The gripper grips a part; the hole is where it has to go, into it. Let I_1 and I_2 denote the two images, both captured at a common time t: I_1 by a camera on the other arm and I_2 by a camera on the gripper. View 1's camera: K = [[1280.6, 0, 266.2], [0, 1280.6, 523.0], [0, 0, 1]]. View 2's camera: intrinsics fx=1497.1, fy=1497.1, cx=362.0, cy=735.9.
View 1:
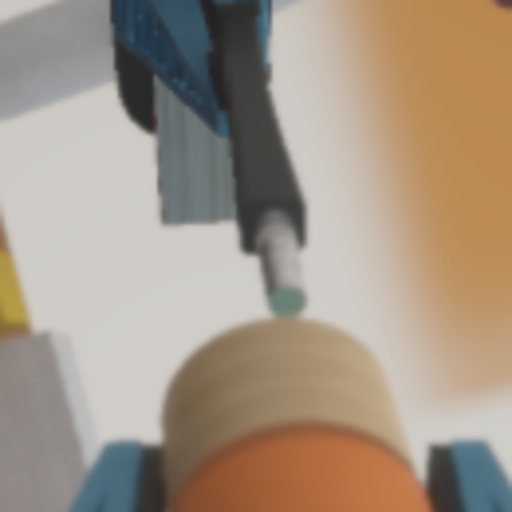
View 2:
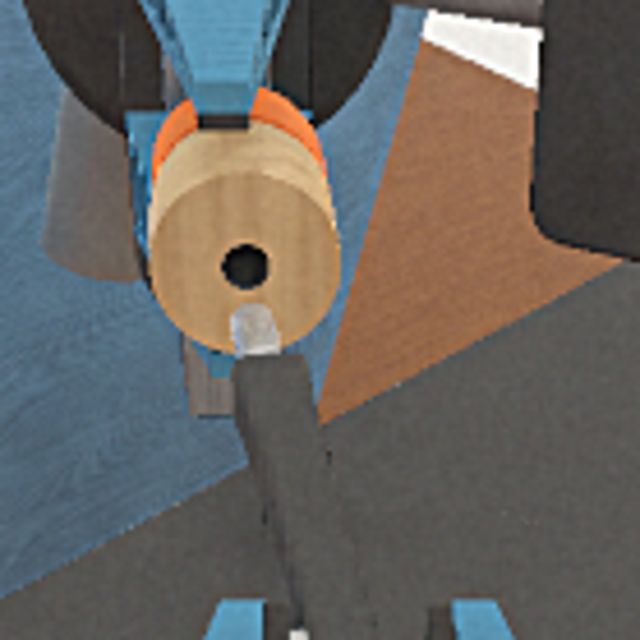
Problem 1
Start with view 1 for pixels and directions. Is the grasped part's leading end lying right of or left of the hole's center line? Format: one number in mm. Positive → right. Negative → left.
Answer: 3
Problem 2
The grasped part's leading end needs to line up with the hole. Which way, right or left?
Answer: left
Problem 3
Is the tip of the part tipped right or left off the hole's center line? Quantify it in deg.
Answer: left, 1°
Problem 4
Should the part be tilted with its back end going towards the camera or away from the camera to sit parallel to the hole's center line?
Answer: away
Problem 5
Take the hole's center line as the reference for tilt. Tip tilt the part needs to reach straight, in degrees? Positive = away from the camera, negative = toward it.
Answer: -5°
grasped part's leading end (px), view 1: [287, 302]
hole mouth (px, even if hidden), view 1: [276, 417]
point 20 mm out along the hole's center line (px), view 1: [251, 283]
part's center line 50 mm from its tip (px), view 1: [235, 37]
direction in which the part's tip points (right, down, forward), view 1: [0.11, 0.72, -0.69]
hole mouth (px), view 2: [246, 267]
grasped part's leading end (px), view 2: [251, 322]
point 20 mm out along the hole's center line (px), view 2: [254, 373]
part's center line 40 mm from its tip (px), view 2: [330, 608]
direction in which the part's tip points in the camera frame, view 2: [-0.18, -0.67, 0.72]
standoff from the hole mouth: 16 mm
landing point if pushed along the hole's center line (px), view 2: [244, 238]
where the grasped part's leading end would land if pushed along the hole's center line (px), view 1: [313, 414]
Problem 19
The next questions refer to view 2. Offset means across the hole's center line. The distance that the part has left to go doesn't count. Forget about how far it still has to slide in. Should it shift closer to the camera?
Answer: No
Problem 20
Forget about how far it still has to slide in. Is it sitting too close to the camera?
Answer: Yes
